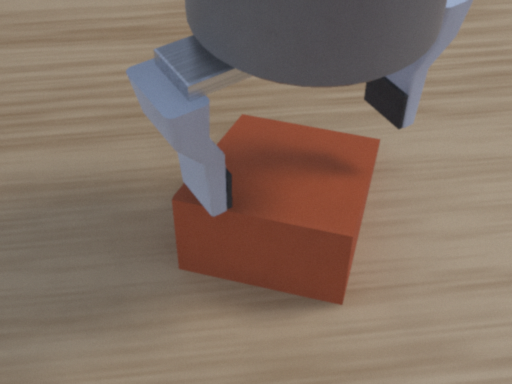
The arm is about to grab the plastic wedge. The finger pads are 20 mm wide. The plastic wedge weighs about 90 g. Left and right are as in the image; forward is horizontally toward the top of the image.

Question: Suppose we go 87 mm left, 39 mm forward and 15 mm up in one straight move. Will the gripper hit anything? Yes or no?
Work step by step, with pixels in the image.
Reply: Path of the gripper's tip: (302, 150) to (57, 43)
Height above the table: 39 mm to 55 mm
Nothing is in the way.
Answer: No
